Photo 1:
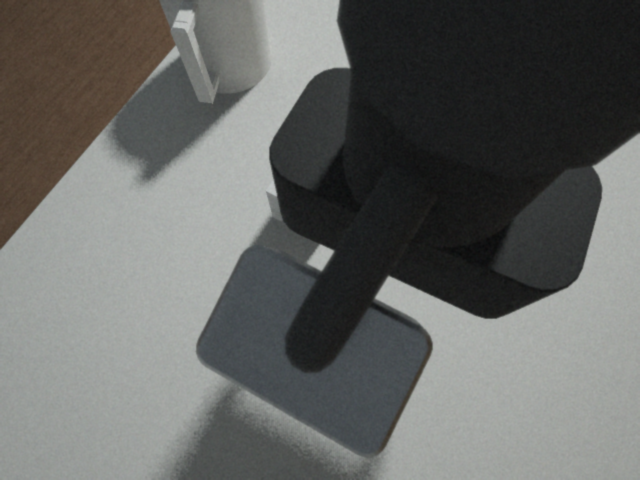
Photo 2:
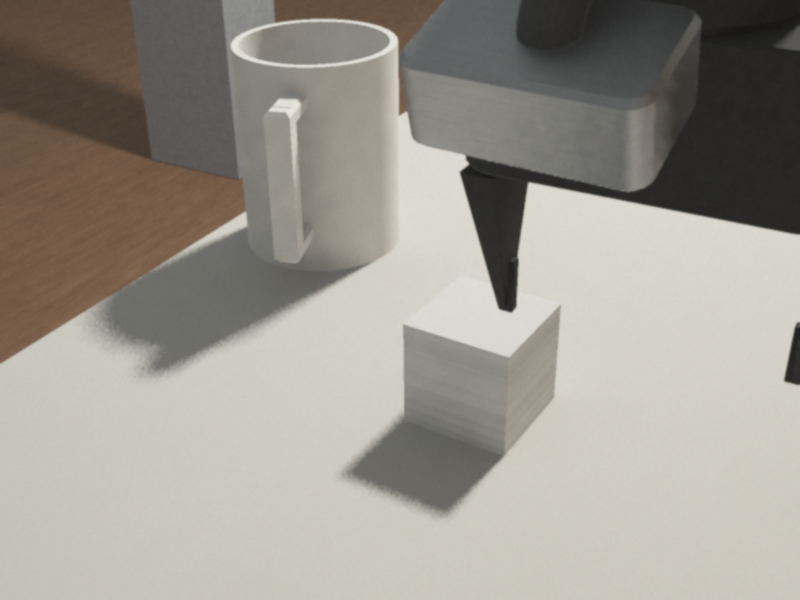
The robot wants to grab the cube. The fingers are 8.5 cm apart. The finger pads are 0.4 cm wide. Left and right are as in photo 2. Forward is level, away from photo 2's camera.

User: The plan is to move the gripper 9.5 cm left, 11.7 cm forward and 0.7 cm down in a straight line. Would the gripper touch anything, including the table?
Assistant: No
